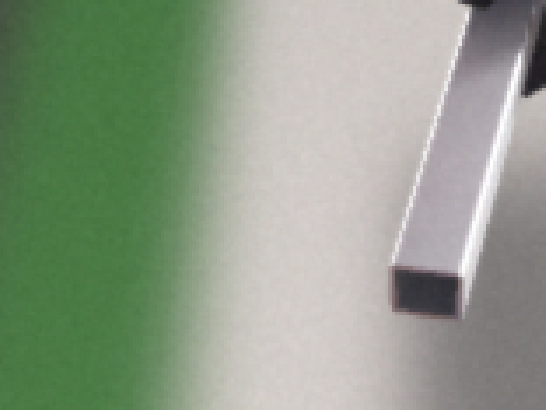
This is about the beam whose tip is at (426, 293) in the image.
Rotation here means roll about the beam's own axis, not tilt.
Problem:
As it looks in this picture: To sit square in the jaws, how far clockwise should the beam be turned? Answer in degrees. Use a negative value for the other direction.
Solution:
-21
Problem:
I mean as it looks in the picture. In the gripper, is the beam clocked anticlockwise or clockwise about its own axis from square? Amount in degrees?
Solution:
21 degrees clockwise
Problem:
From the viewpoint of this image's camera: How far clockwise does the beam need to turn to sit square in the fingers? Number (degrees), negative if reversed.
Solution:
-21
